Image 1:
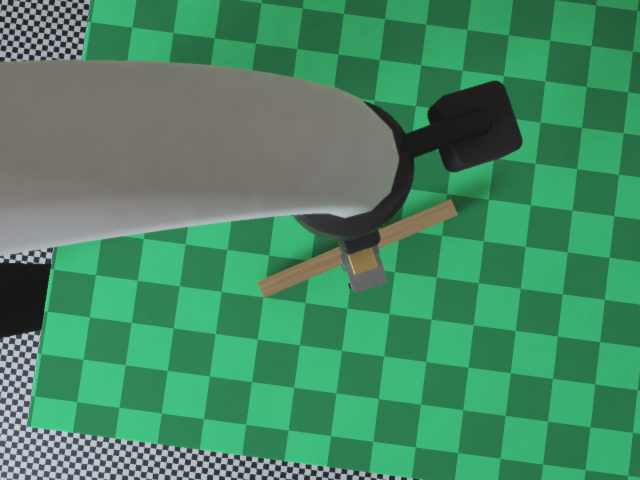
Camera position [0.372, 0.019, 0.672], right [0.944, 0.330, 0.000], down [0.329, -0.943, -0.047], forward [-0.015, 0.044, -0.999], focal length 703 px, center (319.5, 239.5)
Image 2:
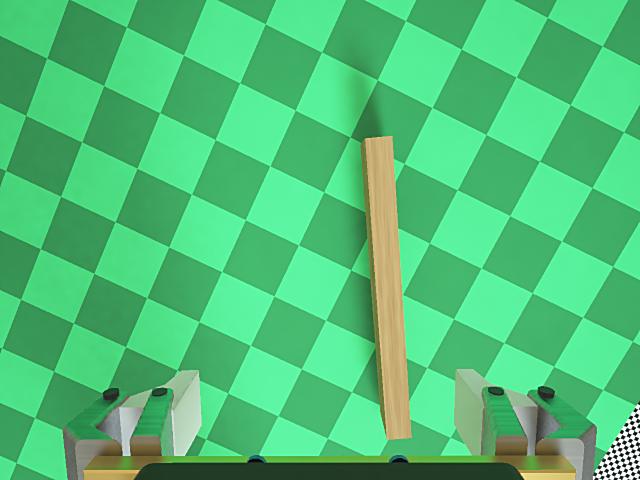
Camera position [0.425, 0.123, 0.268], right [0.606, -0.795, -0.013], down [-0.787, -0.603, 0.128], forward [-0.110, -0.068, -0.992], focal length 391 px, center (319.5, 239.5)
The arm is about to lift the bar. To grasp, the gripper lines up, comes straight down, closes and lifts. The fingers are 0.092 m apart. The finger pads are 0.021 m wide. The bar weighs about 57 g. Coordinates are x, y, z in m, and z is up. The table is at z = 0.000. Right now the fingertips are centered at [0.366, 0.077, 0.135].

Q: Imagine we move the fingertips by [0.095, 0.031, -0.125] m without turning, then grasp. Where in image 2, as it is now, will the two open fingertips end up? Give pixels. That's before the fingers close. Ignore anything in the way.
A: [307, 159] and [449, 157]

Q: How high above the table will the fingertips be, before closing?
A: 0.010 m

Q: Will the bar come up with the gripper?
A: Yes
